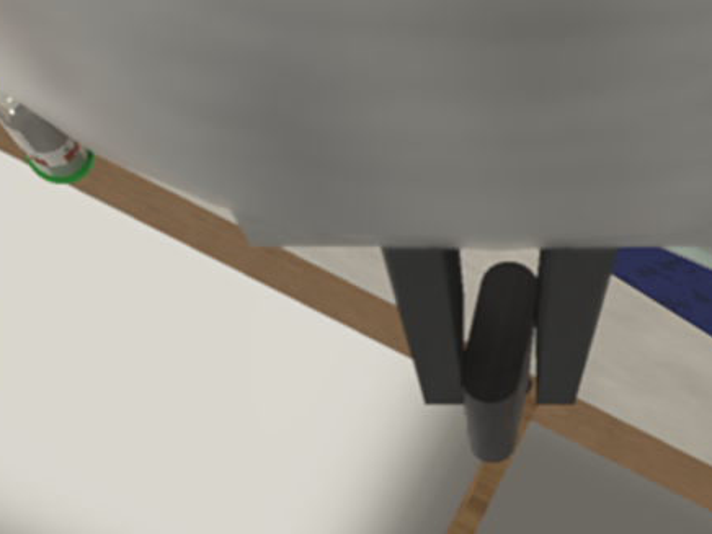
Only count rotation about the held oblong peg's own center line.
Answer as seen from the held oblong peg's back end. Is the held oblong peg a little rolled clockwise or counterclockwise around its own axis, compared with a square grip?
Clockwise
